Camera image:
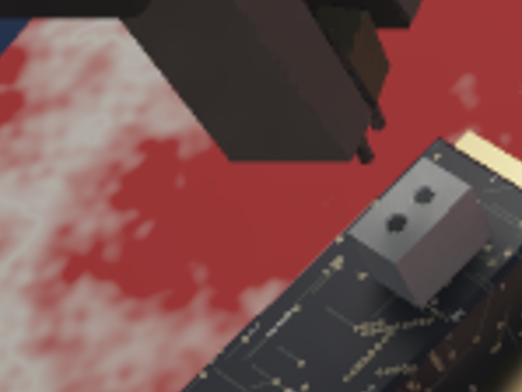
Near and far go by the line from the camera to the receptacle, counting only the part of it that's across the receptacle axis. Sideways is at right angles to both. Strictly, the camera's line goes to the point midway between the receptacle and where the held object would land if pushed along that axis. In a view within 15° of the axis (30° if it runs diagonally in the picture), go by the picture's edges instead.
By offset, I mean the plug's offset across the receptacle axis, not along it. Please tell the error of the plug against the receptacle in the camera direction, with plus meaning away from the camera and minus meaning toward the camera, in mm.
+3.2 mm

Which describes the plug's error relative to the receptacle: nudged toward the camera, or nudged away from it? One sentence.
It's nudged away from the camera.

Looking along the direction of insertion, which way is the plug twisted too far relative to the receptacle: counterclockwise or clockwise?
counterclockwise

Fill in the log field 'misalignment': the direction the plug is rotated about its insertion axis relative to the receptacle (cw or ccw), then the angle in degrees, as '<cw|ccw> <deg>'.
ccw 27

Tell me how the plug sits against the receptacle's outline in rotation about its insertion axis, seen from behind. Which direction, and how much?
Counterclockwise, 27 degrees
